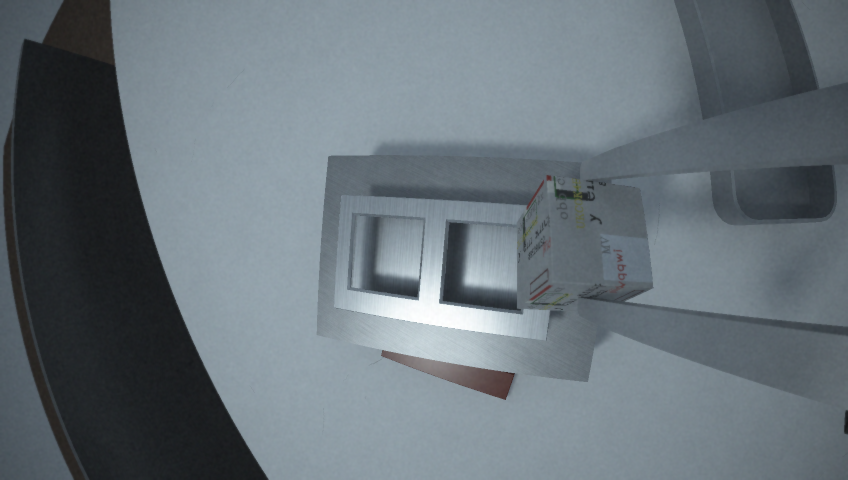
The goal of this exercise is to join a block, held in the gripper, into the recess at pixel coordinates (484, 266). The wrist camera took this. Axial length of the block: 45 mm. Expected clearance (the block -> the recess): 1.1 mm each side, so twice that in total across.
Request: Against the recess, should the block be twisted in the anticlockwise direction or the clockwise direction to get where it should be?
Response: clockwise
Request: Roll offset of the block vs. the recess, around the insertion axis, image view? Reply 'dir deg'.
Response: ccw 3.9
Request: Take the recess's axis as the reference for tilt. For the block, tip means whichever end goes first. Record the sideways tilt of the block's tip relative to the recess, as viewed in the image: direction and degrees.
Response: Left, 19.8°
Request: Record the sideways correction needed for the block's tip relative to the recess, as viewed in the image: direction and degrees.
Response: Right, 19.8°
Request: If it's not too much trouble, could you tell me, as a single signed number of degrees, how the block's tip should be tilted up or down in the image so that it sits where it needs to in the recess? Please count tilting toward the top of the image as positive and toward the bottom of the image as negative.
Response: +20.9°
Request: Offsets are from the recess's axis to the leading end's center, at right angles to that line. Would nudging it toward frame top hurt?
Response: Yes
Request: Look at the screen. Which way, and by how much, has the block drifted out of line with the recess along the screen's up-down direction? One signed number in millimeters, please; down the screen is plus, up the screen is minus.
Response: -1.1 mm
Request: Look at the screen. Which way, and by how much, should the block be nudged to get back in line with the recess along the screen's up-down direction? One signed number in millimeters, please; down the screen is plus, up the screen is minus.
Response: +1.1 mm
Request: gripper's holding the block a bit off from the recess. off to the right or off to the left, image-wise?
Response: to the right
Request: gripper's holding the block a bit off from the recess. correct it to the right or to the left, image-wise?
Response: to the left
